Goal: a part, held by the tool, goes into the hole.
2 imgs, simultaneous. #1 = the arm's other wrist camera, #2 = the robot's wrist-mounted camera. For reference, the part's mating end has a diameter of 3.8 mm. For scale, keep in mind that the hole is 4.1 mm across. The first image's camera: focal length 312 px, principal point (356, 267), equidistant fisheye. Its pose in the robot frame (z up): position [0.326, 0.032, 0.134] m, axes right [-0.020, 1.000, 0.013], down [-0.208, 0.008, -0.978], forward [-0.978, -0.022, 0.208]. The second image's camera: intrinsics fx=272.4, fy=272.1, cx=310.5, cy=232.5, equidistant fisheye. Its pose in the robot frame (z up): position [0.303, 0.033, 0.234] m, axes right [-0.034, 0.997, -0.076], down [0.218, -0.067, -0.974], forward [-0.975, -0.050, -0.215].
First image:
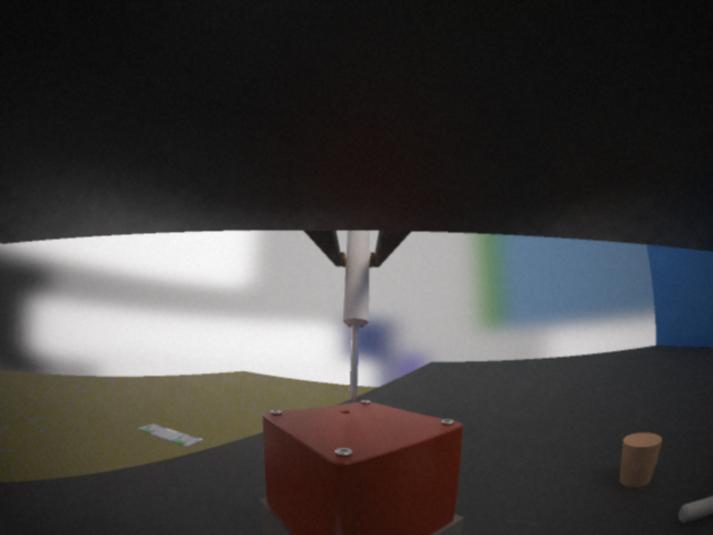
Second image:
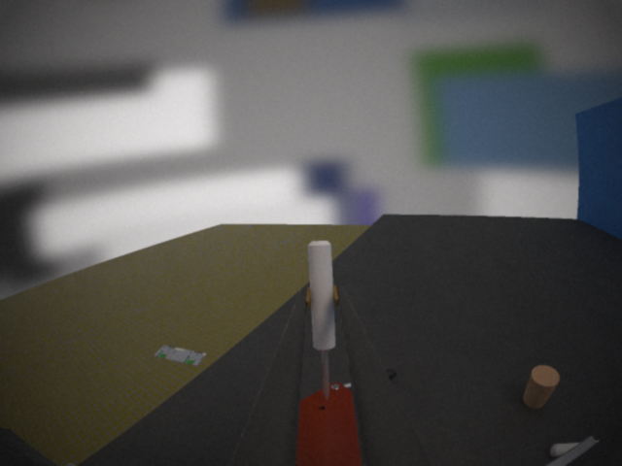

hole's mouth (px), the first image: (345, 412)
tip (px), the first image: (353, 402)
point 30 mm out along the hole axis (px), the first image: (346, 346)
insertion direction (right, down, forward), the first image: [-0.01, 0.98, -0.21]
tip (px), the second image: (326, 399)
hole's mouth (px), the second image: (321, 407)
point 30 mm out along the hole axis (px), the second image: (318, 373)
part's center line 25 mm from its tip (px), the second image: (325, 365)
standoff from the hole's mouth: 4.0 mm
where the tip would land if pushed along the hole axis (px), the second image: (327, 404)
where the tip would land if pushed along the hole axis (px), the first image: (353, 410)
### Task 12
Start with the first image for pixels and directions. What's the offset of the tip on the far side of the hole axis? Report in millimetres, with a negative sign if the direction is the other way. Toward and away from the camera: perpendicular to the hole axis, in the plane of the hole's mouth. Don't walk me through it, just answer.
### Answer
2.6
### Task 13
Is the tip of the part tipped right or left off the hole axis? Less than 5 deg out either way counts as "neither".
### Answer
neither
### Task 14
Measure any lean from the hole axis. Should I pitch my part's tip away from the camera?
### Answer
Yes.
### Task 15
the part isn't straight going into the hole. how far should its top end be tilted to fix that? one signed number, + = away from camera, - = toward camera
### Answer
-13°
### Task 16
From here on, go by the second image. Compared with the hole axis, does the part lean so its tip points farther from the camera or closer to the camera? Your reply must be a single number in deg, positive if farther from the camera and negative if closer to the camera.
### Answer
-13
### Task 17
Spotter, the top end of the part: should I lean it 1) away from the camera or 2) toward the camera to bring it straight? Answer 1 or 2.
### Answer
2
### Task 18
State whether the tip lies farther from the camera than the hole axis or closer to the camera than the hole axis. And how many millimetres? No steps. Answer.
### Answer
2.5 mm farther
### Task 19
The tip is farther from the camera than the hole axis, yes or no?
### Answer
yes
